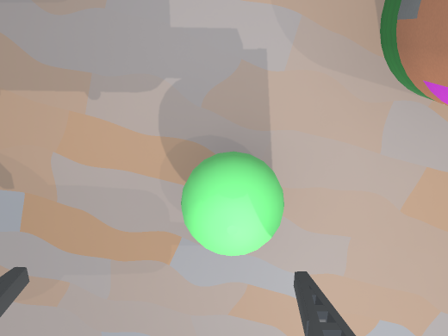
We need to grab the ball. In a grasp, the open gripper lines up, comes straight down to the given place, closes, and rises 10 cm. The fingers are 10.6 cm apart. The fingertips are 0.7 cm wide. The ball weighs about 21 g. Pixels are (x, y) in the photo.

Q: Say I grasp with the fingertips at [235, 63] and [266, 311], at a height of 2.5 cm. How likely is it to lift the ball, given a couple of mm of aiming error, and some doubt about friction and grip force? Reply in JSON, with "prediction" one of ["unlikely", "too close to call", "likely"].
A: {"prediction": "too close to call"}
